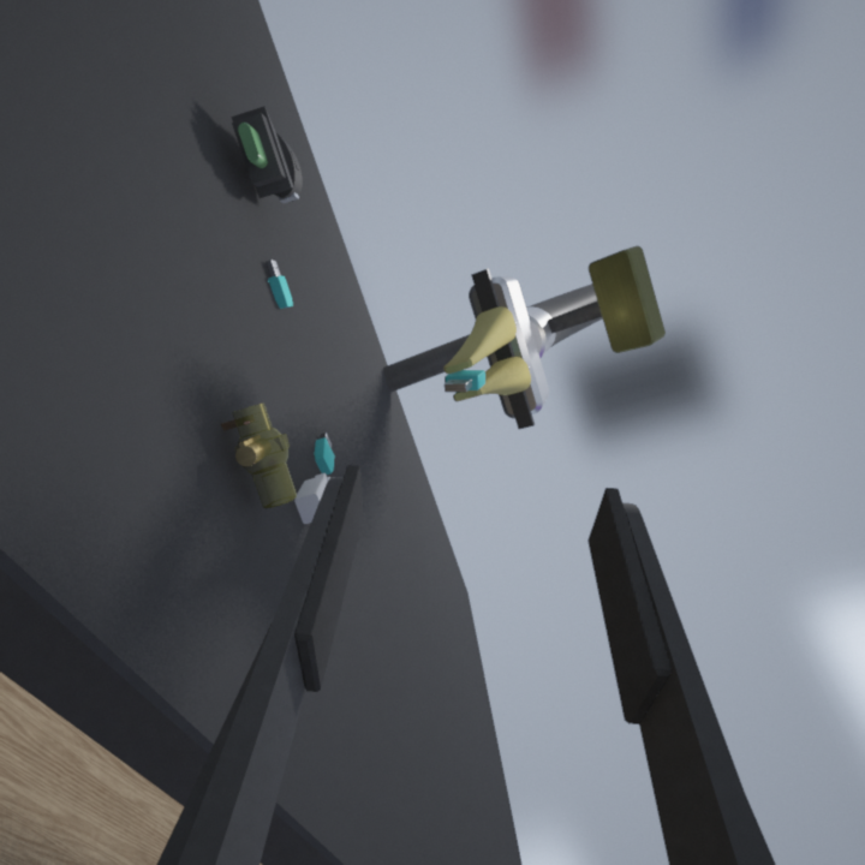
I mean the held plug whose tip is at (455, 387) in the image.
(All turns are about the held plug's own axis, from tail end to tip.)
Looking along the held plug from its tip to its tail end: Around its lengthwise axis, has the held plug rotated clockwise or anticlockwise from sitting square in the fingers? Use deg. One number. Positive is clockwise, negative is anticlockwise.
15

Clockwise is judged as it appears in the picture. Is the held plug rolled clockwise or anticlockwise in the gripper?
Clockwise

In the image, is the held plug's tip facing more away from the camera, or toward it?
Toward
